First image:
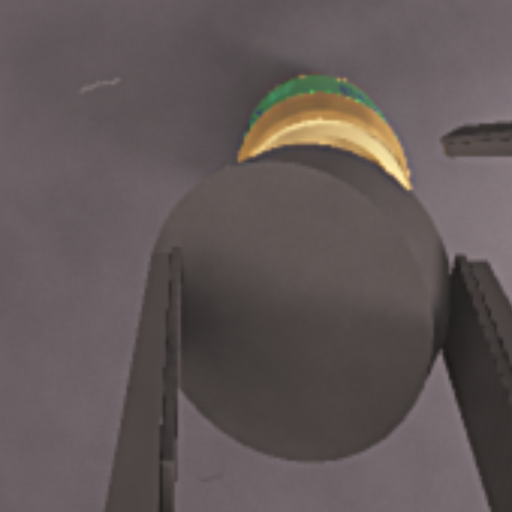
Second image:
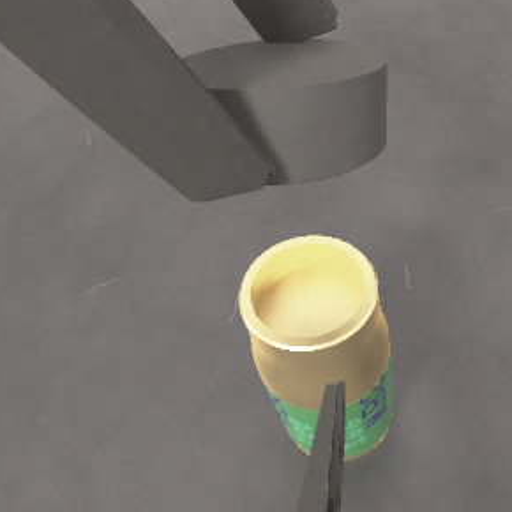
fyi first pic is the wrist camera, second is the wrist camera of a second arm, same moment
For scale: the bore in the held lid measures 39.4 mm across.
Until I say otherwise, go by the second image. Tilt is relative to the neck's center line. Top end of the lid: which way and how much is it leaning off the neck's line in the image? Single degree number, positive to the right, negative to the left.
8°

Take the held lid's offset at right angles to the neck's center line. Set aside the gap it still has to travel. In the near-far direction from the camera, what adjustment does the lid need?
Move it nearer the camera.

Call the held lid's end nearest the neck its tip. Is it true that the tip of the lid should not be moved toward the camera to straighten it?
Yes

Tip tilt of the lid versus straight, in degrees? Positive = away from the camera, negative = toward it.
-17°

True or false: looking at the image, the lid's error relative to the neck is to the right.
True

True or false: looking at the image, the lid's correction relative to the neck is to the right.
False
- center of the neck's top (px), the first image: (324, 207)
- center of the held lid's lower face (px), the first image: (315, 275)
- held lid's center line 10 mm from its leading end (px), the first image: (296, 295)
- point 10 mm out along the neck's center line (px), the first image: (326, 219)
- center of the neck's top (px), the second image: (307, 287)
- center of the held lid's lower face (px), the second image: (280, 140)
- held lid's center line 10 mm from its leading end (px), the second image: (278, 94)
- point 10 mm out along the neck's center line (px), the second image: (301, 264)
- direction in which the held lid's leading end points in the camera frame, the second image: [-0.01, 0.86, 0.52]
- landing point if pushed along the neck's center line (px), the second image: (310, 278)
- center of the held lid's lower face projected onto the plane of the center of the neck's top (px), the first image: (310, 206)

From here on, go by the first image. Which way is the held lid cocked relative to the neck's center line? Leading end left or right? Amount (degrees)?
18° right
